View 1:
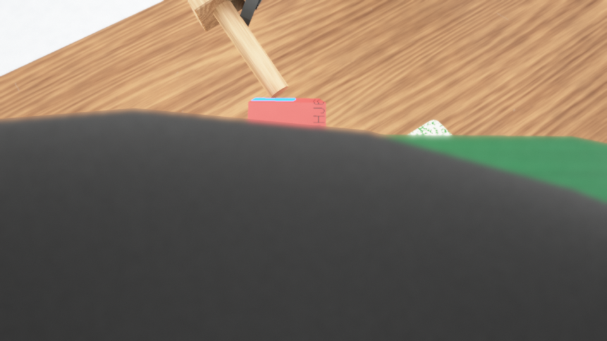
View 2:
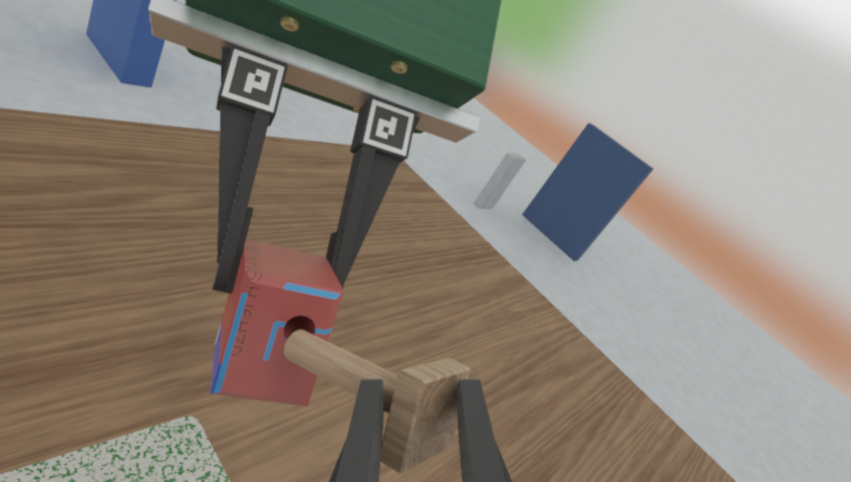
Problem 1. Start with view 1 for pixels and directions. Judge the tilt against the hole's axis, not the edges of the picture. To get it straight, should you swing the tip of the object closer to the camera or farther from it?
closer
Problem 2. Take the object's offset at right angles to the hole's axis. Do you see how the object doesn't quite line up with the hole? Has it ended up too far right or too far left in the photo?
It's ended up too far right.
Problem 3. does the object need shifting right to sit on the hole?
no
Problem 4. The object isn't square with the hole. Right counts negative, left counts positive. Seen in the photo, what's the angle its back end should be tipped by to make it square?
-35°
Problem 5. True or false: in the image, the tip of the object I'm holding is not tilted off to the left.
True
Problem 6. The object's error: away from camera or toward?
Away from the camera.
